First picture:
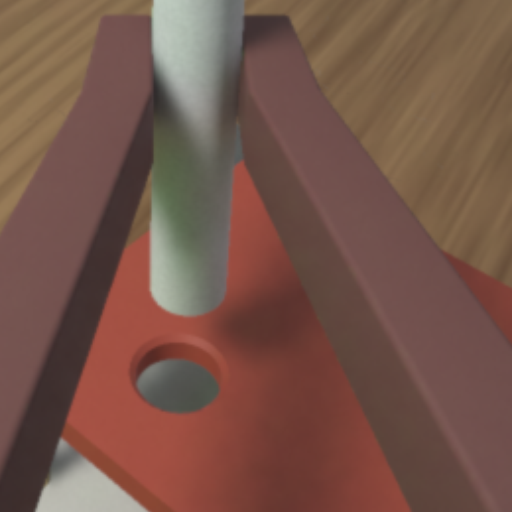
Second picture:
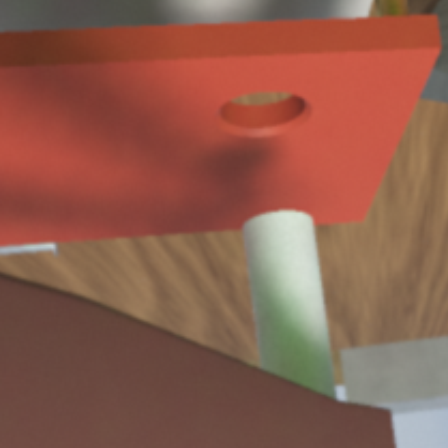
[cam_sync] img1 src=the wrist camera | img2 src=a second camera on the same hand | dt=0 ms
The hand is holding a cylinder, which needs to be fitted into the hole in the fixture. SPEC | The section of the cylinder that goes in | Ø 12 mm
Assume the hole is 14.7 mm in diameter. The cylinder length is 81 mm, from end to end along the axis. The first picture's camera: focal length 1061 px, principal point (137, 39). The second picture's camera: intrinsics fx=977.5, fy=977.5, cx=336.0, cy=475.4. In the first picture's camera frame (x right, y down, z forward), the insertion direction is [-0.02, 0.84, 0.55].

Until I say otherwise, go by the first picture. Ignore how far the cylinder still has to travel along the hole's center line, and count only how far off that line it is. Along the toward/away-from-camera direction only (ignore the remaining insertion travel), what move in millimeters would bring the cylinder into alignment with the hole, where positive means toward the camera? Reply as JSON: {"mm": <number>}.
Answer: {"mm": 1.5}

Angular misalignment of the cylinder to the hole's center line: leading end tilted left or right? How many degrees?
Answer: right, 1°

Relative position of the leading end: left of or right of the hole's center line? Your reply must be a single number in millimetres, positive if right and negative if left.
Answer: +0.5

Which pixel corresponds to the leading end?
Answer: (188, 287)

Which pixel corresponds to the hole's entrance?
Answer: (179, 372)

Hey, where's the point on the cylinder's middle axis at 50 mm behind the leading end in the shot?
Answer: (198, 21)

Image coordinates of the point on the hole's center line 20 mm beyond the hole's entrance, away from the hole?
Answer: (184, 287)

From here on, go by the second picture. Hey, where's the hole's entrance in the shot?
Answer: (263, 115)

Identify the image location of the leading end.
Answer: (277, 224)

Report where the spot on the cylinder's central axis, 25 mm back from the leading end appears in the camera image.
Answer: (296, 368)

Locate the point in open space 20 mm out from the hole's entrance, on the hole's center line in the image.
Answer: (276, 229)

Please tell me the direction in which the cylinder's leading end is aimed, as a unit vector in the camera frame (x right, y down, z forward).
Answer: [-0.13, -0.99, 0.09]

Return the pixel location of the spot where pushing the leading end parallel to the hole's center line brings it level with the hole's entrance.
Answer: (265, 119)

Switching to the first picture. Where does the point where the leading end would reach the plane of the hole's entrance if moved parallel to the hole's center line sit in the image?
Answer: (182, 365)
